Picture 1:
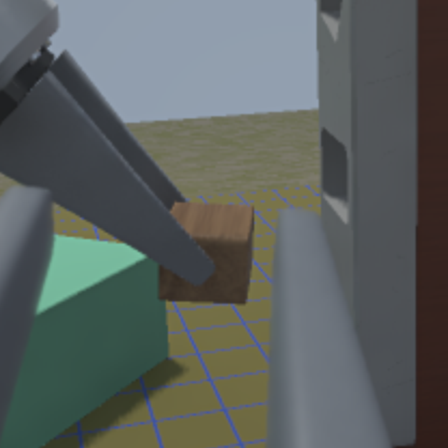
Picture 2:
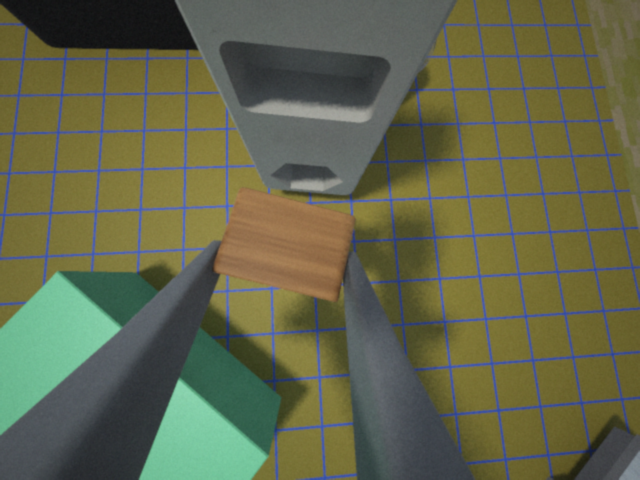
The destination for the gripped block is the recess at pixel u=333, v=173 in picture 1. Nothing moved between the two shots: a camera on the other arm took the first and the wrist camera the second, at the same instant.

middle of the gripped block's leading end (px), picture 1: [250, 252]
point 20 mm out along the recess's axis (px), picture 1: [273, 177]
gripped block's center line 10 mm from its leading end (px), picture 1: [220, 251]
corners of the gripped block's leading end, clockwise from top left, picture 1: [254, 205], [252, 264], [246, 305], [248, 239]
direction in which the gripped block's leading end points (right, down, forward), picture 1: [1.00, 0.05, 0.00]
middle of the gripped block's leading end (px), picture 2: [298, 211]
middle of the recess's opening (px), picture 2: [306, 89]
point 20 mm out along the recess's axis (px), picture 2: [300, 157]
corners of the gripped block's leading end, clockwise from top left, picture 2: [239, 185], [356, 215], [344, 232], [252, 208]
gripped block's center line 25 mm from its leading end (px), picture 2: [279, 280]
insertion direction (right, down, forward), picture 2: [0.07, -0.99, 0.14]
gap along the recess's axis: 0.0284 m
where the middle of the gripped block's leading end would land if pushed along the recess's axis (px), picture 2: [304, 138]
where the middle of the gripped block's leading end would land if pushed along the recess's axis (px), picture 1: [334, 246]
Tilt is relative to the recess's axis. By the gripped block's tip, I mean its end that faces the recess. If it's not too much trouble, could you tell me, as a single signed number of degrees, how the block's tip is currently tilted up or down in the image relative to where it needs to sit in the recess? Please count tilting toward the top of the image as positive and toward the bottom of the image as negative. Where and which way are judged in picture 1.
-7°
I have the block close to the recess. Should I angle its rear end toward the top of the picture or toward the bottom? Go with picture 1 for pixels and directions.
Bottom
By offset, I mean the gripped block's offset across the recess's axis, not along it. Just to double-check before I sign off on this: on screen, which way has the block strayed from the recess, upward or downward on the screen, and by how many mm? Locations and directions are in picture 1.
Downward, 24.1 mm
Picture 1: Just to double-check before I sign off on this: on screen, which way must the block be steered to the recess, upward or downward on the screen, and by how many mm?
Upward, 24.1 mm
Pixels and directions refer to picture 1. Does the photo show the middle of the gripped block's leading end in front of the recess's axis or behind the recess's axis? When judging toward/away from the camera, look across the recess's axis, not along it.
behind
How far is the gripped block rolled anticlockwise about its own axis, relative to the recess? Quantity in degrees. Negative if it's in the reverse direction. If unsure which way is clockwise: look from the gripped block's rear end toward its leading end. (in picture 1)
-1
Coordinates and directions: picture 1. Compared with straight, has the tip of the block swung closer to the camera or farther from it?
closer
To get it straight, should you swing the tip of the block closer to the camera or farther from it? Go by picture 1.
farther
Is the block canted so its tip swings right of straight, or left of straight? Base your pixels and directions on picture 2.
Right
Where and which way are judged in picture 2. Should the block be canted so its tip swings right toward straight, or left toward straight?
Left
